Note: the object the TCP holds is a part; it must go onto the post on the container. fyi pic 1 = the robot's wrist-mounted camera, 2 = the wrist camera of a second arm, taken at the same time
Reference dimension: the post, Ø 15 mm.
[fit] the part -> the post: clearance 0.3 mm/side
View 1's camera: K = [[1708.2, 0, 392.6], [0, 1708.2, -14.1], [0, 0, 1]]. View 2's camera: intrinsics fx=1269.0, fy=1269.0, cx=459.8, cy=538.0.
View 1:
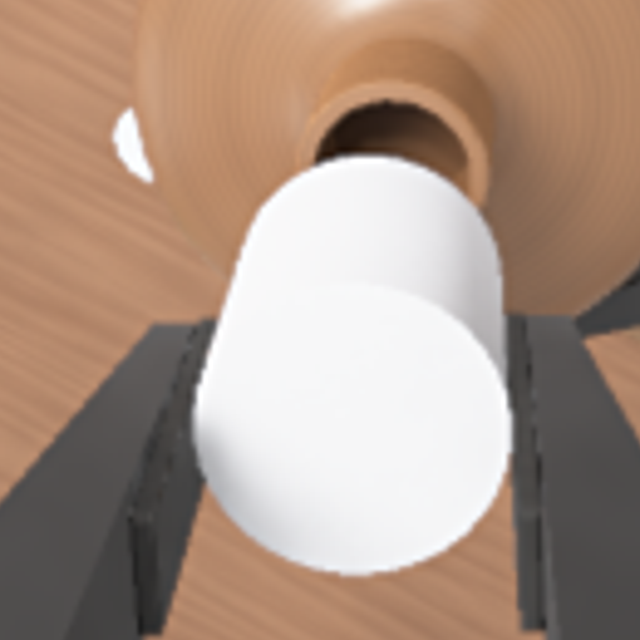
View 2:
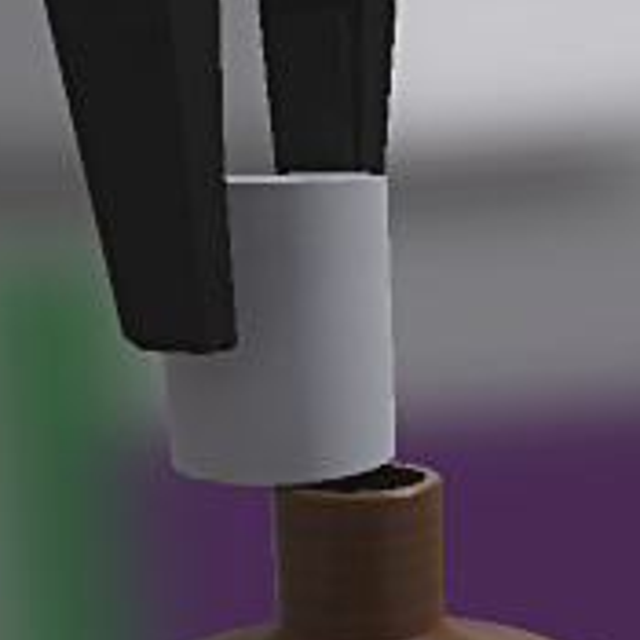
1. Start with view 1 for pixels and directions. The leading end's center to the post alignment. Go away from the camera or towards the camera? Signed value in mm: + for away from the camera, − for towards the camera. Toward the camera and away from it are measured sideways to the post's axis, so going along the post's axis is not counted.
-8.4
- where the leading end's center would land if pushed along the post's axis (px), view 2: (285, 467)
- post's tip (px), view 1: (391, 175)
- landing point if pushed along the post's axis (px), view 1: (371, 275)
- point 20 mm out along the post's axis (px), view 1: (363, 281)
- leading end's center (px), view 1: (370, 279)
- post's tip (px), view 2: (356, 477)
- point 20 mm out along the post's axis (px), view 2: (349, 243)
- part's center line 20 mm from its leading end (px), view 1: (355, 398)
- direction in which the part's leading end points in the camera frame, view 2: [0.02, 0.95, 0.31]
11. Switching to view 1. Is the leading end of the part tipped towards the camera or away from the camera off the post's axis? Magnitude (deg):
away, 2°
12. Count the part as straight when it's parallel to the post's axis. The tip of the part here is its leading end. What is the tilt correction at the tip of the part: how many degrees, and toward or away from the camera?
2° toward the camera
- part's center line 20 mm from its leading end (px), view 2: (271, 232)
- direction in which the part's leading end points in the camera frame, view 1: [0.04, -0.22, 0.97]
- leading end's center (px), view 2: (285, 457)
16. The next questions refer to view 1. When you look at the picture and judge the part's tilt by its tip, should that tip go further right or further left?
The tip should go further right.
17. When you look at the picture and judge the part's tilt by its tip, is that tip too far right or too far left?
The tip is too far left.
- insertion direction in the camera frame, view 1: [0.09, -0.24, 0.97]
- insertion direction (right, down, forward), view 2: [0.01, 0.97, 0.25]
